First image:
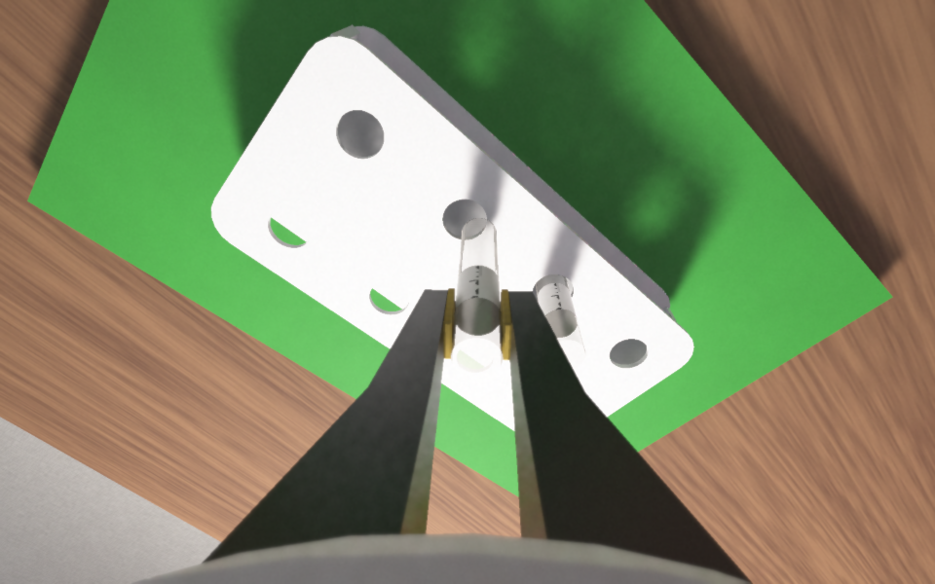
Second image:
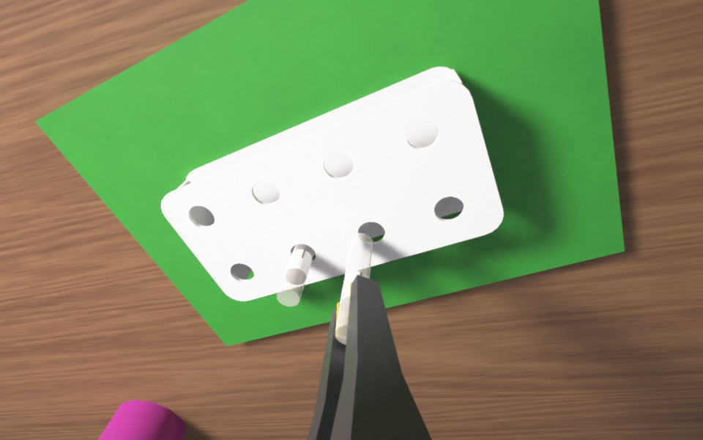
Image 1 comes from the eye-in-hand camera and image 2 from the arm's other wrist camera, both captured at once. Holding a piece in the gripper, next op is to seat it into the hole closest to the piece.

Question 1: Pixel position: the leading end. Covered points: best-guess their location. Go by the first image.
(479, 232)
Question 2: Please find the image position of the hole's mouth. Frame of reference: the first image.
(464, 220)
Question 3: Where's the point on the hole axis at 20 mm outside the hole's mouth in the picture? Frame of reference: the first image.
(462, 251)
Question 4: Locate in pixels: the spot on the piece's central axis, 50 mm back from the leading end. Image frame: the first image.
(477, 335)
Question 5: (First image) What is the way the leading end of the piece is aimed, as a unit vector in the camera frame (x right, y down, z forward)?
[0.04, -0.54, 0.84]
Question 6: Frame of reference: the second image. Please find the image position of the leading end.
(362, 241)
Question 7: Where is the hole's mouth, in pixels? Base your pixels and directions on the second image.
(371, 233)
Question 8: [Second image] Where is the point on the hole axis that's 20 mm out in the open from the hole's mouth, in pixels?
(368, 259)
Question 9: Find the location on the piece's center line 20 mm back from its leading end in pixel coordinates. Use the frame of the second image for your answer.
(358, 267)
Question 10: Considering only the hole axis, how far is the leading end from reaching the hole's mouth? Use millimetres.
2.8 mm
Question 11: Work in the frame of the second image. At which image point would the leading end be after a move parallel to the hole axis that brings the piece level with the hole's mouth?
(362, 237)
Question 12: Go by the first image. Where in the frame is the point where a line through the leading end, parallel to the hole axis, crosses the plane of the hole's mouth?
(479, 228)
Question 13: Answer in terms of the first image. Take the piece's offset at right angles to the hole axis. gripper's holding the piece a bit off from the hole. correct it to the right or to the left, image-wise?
to the left
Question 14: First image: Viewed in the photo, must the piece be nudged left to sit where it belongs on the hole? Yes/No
Yes
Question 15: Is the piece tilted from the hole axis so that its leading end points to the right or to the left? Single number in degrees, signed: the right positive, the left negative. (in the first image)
0
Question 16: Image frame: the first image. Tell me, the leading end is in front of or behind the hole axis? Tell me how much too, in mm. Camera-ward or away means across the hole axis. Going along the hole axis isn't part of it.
Behind, 2.5 mm
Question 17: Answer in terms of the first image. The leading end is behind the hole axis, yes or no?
Yes
